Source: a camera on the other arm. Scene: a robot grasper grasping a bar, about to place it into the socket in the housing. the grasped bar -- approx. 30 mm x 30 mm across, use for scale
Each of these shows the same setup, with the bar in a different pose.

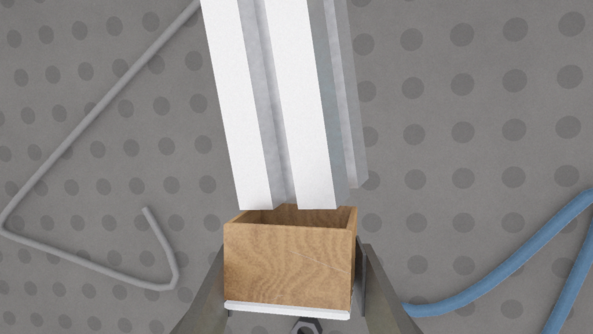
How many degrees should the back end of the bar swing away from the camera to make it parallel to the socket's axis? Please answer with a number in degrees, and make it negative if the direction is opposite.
6
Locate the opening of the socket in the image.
[297, 213]

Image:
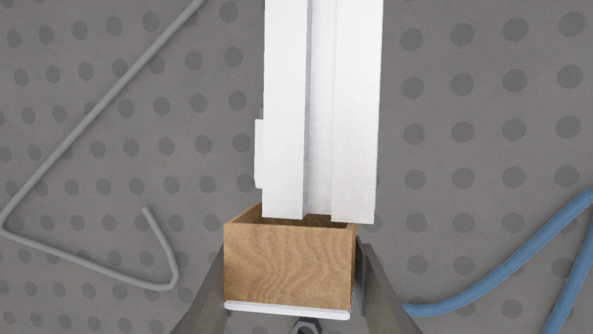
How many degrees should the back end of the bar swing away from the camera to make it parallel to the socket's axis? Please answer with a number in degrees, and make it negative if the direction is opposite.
0
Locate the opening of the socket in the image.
[297, 213]

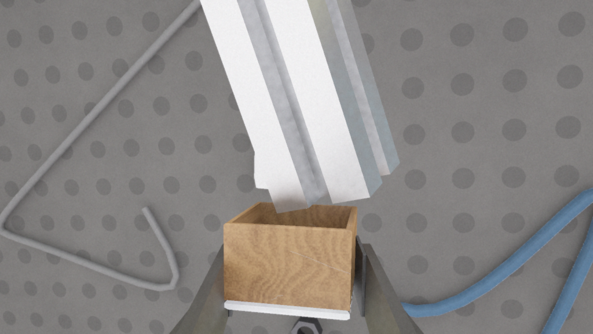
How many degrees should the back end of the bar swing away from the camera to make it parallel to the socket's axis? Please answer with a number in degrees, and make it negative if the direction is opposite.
5
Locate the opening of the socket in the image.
[297, 213]

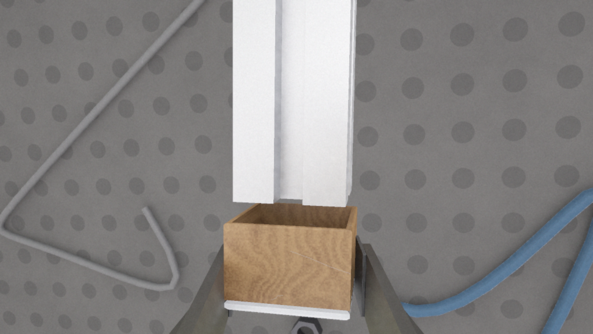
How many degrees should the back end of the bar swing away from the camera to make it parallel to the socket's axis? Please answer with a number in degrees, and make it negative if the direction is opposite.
0
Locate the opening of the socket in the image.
[297, 213]

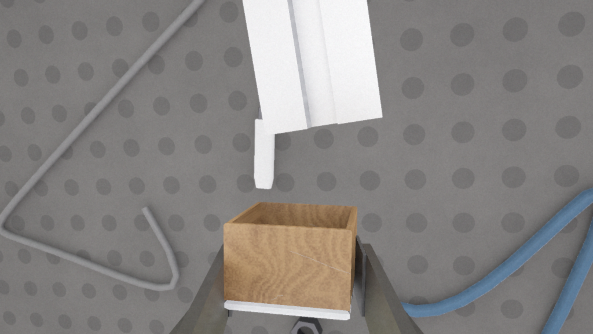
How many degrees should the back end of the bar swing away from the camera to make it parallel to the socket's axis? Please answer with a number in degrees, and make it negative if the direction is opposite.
2
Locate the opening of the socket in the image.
[297, 213]

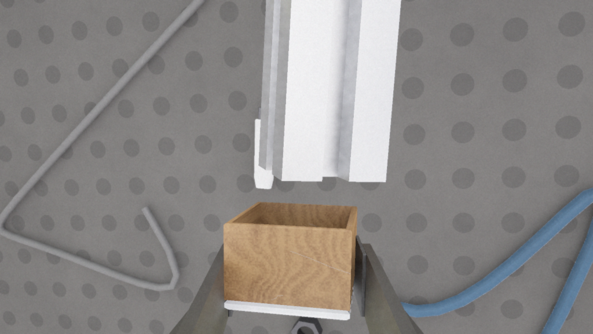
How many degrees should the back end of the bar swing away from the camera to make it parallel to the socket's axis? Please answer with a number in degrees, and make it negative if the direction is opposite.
1
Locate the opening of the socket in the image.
[297, 213]

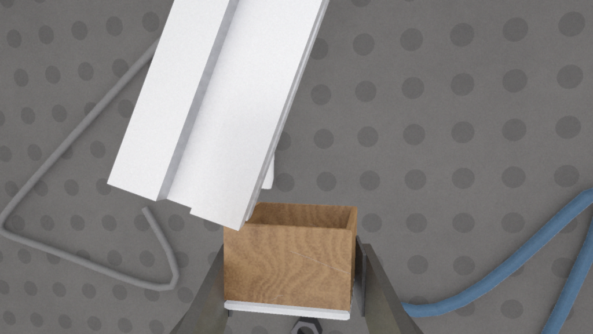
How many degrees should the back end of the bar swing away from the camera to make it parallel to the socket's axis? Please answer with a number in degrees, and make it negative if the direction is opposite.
-4
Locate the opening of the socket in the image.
[297, 213]
